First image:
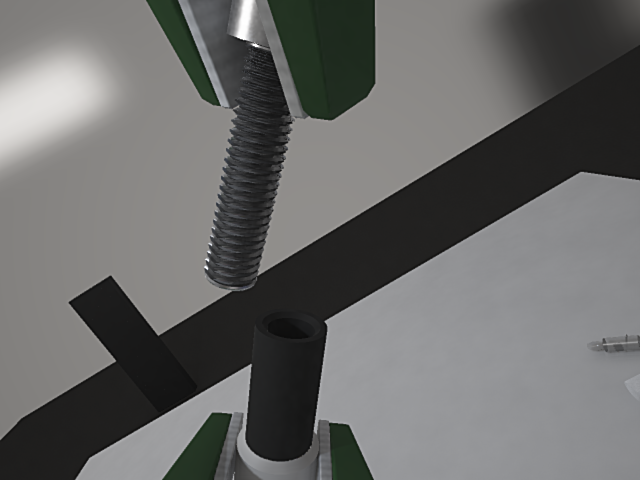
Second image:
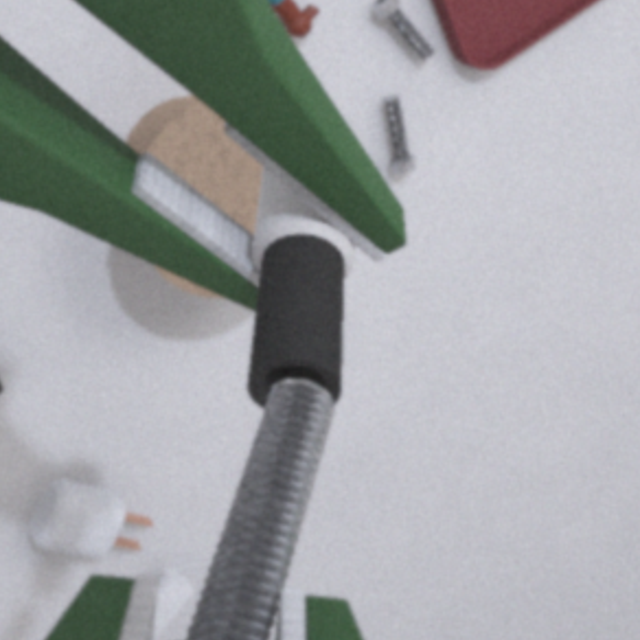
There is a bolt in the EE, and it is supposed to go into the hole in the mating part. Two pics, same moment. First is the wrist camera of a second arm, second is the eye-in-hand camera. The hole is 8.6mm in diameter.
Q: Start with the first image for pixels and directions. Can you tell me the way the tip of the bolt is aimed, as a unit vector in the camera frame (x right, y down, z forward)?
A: [-0.26, 0.88, 0.39]

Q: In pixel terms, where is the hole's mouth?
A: (291, 324)

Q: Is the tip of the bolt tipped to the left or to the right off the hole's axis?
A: left

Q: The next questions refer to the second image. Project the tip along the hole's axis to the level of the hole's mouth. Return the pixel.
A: (307, 325)

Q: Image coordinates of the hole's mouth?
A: (294, 389)

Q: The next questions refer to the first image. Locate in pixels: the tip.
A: (230, 277)

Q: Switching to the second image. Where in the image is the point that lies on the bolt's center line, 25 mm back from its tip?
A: (240, 599)

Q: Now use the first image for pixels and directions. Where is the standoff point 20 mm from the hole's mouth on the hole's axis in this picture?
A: (303, 214)

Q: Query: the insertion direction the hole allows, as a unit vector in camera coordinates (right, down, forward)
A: [-0.12, 0.96, 0.27]

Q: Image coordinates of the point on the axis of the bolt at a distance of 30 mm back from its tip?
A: (274, 69)

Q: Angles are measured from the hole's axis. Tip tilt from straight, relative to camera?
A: 9° away from the camera.

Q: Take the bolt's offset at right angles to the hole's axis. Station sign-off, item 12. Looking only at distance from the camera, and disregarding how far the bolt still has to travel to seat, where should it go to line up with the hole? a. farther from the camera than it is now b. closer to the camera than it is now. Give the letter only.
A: a

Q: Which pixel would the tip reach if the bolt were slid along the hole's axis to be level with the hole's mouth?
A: (225, 344)

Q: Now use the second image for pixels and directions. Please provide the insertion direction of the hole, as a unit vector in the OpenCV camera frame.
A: [0.04, -0.67, 0.74]

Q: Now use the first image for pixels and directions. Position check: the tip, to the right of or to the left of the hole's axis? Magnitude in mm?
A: left, 10.5 mm

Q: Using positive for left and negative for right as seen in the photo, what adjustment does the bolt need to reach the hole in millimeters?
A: -10.5 mm

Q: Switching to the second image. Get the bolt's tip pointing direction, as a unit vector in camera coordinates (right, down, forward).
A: [0.24, -0.64, 0.73]

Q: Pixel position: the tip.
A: (303, 399)

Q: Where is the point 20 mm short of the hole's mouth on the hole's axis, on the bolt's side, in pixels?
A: (284, 525)
